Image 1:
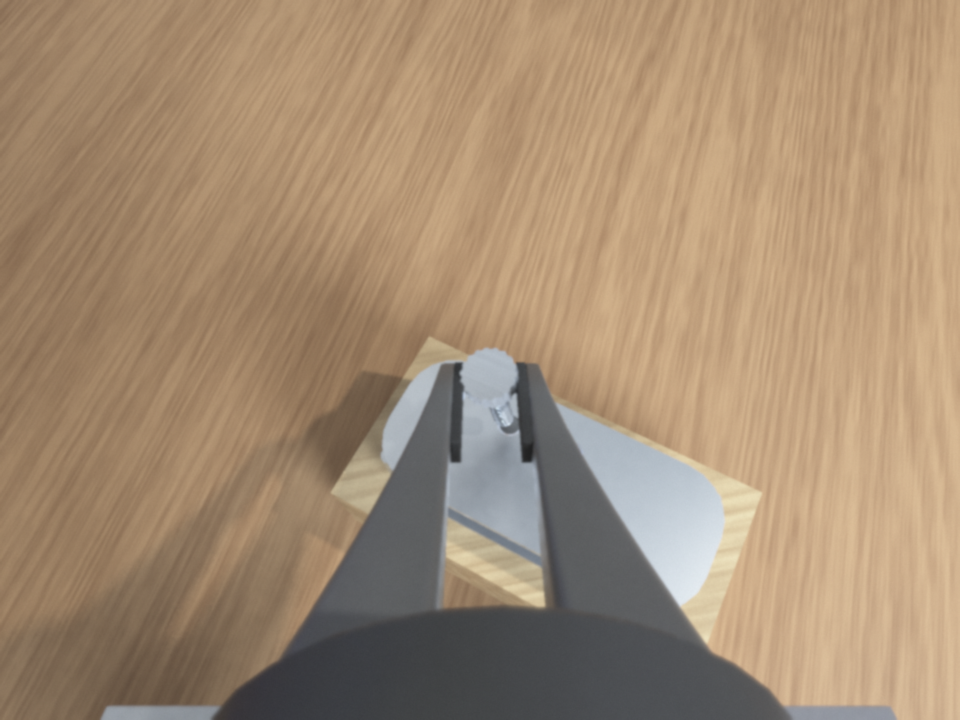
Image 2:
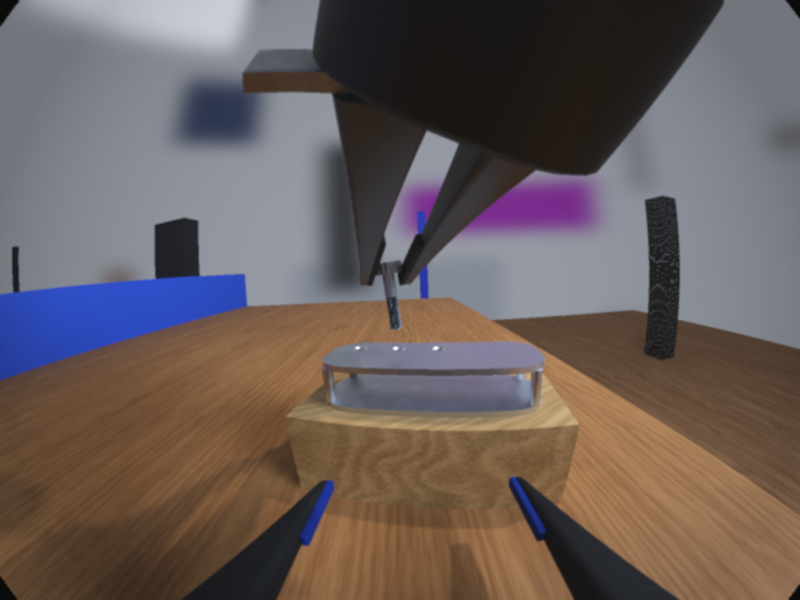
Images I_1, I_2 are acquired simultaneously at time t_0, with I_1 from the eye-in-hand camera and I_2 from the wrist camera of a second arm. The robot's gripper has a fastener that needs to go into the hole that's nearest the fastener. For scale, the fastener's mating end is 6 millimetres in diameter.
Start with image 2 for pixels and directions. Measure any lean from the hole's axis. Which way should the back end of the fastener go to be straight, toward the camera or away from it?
Away from the camera, by 3°.
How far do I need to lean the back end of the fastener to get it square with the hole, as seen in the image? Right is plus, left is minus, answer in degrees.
6°
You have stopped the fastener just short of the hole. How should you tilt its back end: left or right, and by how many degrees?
Right, 6°
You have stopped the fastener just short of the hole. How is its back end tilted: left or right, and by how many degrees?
Left, 6°
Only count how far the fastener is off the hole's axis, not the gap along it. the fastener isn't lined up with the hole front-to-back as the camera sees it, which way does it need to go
back, away from the camera
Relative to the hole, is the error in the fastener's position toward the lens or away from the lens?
Toward the lens
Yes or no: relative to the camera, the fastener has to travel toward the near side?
No
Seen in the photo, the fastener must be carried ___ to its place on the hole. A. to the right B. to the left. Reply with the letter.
A
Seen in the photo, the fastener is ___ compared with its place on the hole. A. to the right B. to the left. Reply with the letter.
B
